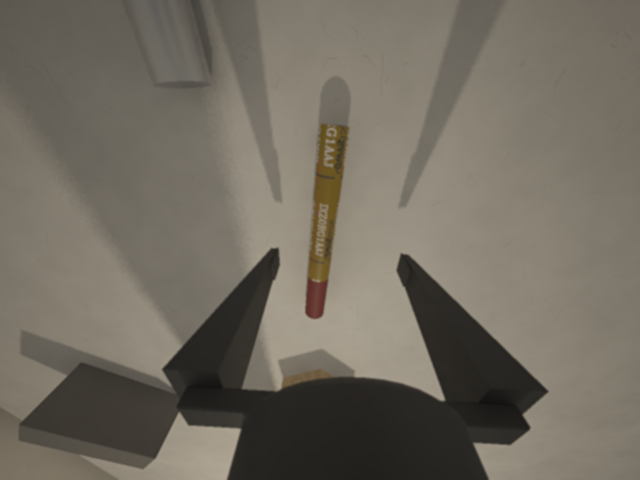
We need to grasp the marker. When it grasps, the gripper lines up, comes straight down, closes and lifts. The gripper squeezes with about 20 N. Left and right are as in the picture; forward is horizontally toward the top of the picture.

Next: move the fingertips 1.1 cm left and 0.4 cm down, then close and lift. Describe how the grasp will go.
The fingers miss it, and close on air.

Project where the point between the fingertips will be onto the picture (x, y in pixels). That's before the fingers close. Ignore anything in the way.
(321, 255)

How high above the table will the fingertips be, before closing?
2.1 cm

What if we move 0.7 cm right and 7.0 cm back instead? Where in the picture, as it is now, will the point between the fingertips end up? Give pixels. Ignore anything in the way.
(344, 332)

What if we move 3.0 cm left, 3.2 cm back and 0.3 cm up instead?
(293, 298)

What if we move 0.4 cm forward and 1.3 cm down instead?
(338, 242)

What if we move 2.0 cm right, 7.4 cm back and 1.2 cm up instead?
(362, 351)

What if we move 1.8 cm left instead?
(309, 258)

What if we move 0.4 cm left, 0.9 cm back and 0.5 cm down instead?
(332, 266)

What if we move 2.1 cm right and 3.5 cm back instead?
(366, 300)

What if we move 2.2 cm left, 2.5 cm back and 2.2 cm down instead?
(308, 267)
